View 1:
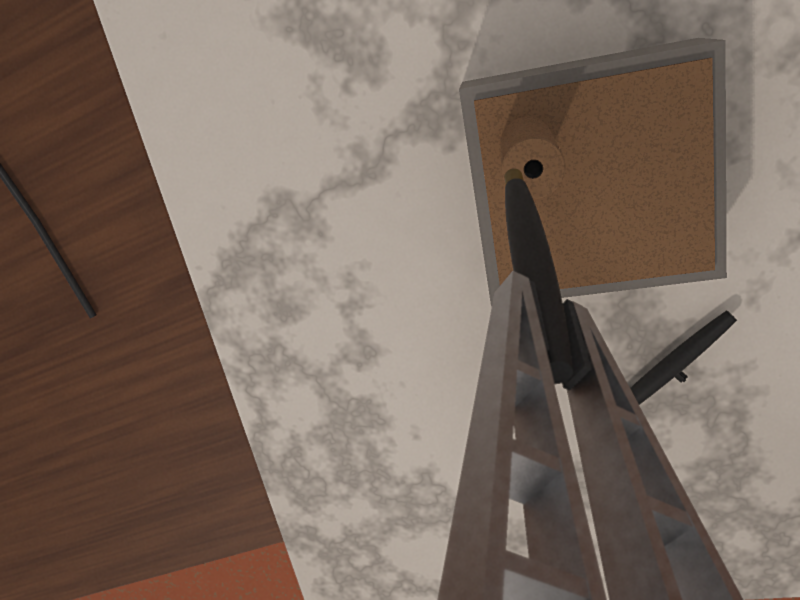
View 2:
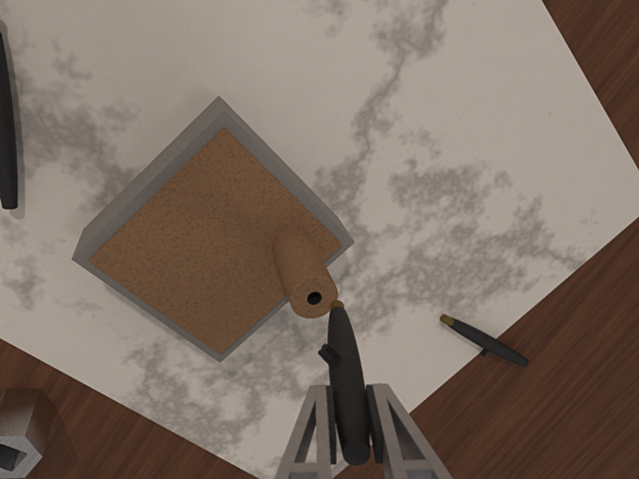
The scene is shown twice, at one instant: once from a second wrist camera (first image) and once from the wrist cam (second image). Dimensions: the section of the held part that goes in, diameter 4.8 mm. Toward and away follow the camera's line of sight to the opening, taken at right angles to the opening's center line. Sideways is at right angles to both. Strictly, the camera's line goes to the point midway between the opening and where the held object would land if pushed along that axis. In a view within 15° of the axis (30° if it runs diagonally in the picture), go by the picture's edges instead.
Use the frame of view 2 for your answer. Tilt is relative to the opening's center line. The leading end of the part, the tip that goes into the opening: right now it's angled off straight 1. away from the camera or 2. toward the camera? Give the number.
1
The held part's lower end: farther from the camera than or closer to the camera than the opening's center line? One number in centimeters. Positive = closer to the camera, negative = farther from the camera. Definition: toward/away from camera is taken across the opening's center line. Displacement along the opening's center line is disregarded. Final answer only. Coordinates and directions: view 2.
0.1
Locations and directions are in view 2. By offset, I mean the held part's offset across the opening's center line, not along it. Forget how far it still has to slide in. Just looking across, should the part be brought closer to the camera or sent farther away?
farther away
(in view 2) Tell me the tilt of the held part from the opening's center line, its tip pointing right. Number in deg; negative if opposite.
8
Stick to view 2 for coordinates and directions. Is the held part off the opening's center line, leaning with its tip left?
No
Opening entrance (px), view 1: (533, 169)
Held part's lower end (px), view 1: (513, 176)
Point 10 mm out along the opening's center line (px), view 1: (535, 176)
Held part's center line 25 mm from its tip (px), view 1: (524, 225)
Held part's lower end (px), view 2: (336, 306)
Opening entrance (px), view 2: (314, 298)
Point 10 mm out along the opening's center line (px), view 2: (321, 313)
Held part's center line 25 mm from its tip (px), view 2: (341, 339)
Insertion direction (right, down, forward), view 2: [-0.23, -0.42, 0.88]
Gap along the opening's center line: 1.1 cm
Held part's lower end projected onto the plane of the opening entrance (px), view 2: (328, 289)
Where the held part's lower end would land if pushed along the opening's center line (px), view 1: (512, 167)
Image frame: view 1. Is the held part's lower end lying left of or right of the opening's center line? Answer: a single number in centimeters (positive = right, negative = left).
-0.6
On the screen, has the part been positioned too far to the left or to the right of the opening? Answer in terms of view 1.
It has been positioned too far to the left.
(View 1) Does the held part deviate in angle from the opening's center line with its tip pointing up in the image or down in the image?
Up
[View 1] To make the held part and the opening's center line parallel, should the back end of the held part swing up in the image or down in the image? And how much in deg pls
15° up
